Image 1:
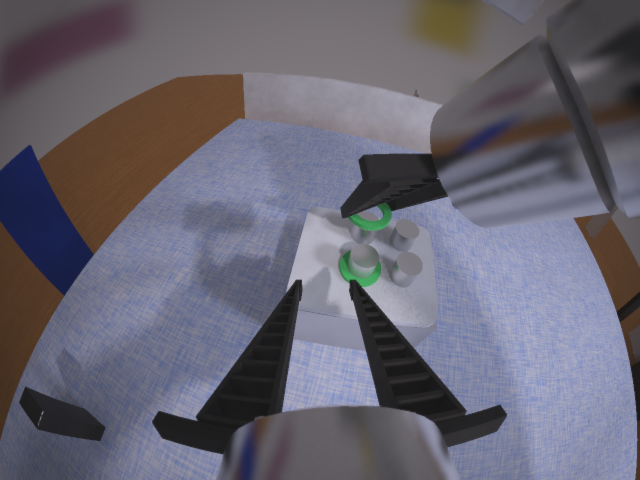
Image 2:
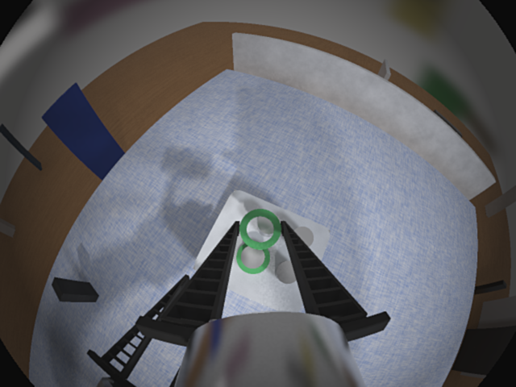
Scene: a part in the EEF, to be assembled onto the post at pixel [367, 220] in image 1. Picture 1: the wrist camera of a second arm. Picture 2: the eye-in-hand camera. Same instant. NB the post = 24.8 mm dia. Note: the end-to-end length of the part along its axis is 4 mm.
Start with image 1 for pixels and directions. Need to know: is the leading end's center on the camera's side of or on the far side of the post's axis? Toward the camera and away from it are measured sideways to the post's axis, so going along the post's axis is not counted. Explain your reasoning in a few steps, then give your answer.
Image 1: leading end at (368, 213), post at (367, 220)
Image 2: leading end at (260, 229), post at (268, 222)
Let g be the gap along the axis, d the offset away from image 1's camera, and s the offset to the right in image 1
s ≈ -0.9 mm
In image 1 it looks 6.4 mm out along the axis: 0.7 g + 0.71 d = 6.4
In image 2 it looks -8.0 mm out along the axis: 0.23 g + 0.91 d - 0.33 s = -8.0
Solving: g = 24.7 mm, d = -15.4 mm
=> Camera's side

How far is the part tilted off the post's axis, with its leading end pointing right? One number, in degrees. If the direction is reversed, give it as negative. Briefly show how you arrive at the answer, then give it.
Leading end at (368, 213)
10 mm back along its center line: (371, 204)
If it were straight, that would be at (371, 204)
The difference has a component of 0.0 px right
At about 1.23 px/mm, that's 0.0 / 1.23 = 0.0 mm
Its tail end leans asin(0.0 / 10) = 0° that way
=> 0
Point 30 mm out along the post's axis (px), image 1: (374, 197)
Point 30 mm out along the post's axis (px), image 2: (270, 215)
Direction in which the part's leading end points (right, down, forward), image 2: [0.00, 0.38, 0.92]
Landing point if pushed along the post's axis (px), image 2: (260, 233)
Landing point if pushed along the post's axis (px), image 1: (362, 232)
